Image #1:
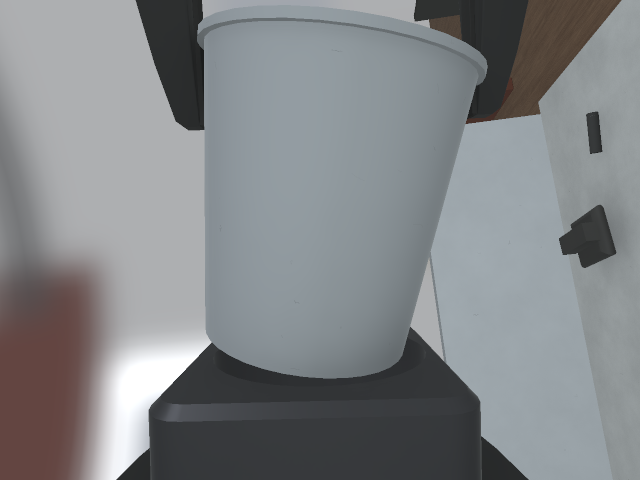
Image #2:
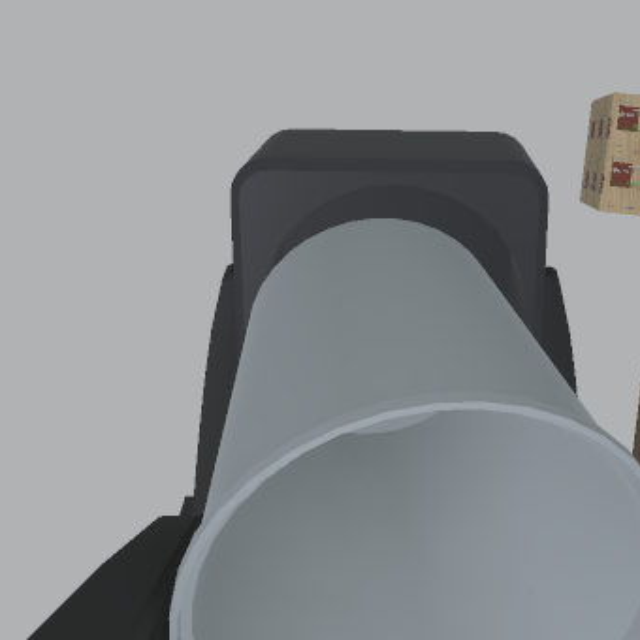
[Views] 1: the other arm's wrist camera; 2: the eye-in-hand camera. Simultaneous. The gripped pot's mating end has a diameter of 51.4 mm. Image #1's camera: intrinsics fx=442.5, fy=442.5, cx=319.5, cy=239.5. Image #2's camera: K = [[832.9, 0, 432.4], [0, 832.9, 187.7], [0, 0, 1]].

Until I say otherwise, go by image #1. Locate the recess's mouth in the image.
(319, 349)
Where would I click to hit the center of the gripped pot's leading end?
(305, 331)
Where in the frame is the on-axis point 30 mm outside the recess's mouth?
(316, 238)
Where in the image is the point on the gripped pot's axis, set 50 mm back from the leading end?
(330, 138)
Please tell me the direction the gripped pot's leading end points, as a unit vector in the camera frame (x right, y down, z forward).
[-0.13, 0.98, 0.16]
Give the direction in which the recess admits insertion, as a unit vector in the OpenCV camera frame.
[0.03, 1.00, 0.02]
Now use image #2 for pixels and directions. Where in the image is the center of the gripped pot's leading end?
(376, 332)
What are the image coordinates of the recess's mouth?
(394, 312)
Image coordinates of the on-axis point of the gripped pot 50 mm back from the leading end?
(412, 509)
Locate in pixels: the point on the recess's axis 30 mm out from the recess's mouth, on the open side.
(390, 378)
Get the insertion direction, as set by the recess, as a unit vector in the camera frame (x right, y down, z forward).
[-0.02, -0.24, 0.97]
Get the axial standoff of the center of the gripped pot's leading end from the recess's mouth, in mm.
5.7 mm
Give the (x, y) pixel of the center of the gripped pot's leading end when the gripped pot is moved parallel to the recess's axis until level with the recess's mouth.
(377, 321)
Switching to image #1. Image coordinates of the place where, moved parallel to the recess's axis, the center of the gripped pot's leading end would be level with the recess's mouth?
(305, 352)
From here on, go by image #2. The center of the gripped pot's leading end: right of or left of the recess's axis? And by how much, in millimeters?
Left, 3.4 mm
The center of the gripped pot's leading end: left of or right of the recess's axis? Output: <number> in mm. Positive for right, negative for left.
-3.4
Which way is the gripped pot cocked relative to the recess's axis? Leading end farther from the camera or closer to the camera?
Closer
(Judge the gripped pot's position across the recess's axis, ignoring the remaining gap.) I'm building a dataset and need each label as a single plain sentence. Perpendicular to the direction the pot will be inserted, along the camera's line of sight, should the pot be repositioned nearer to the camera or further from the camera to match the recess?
It should be repositioned nearer to the camera.
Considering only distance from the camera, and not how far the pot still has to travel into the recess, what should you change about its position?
Move it closer to the camera
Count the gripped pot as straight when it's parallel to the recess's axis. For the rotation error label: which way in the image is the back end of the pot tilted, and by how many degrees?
Right, 9.5°
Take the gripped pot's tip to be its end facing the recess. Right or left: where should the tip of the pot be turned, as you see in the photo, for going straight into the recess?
right
